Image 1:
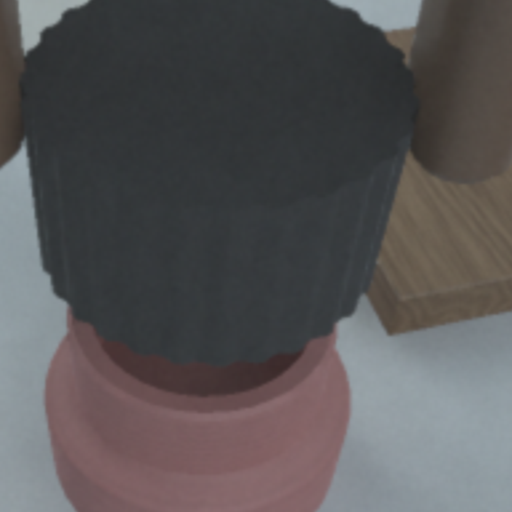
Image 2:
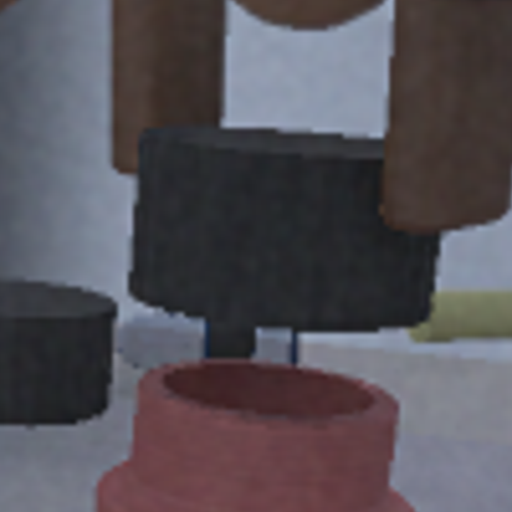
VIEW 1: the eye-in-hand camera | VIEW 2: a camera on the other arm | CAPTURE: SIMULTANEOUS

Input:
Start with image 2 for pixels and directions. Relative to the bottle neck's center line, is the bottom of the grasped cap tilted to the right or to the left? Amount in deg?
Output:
0°
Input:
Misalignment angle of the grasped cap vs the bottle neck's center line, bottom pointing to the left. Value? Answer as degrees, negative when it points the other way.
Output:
0
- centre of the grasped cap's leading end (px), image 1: (207, 239)
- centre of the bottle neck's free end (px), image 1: (202, 309)
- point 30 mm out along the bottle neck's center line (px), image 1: (212, 152)
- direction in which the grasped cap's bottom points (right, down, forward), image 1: [-0.02, 0.55, 0.83]
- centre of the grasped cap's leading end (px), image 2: (277, 302)
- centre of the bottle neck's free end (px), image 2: (268, 388)
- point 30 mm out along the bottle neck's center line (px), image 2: (288, 209)
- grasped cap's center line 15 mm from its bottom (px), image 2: (287, 210)
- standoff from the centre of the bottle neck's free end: 14.8 mm
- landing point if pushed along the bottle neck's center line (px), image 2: (267, 388)
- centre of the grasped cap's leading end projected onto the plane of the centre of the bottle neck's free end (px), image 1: (203, 309)
